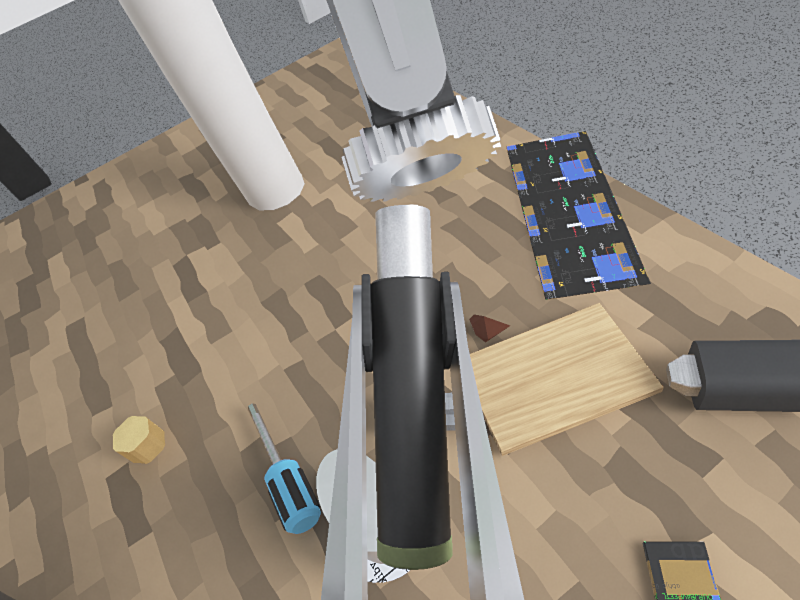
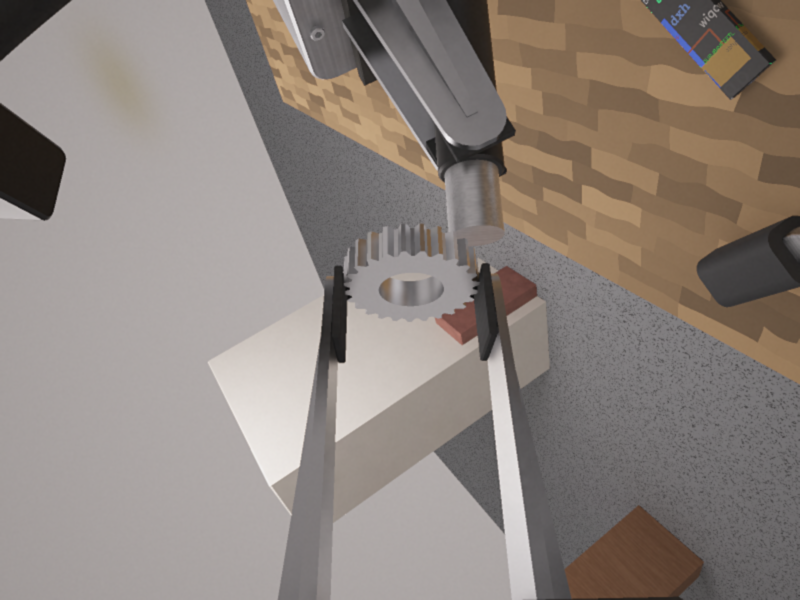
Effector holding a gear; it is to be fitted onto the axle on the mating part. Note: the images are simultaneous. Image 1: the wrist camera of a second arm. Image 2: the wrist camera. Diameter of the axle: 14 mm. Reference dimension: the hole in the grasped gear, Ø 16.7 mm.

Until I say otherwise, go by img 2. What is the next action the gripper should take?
Swing the gear's tail end 15° away from the camera, pivoting on its leading end. Shift the gear 17.4 mm right and 4.5 mm toward the camera. Then push it straight on.
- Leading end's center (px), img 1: [426, 170]
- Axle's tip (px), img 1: [402, 213]
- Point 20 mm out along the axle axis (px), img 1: [400, 138]
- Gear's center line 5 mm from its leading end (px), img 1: [419, 150]
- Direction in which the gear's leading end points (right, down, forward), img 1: [0.28, 0.95, -0.11]
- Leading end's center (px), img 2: [410, 264]
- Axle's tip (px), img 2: [476, 236]
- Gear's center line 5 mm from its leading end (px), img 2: [411, 280]
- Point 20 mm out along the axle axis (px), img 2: [483, 312]
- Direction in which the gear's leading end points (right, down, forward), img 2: [-0.01, -0.87, 0.50]
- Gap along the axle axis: 4.6 mm
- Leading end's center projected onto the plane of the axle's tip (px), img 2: [409, 247]
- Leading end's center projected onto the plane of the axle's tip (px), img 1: [426, 190]
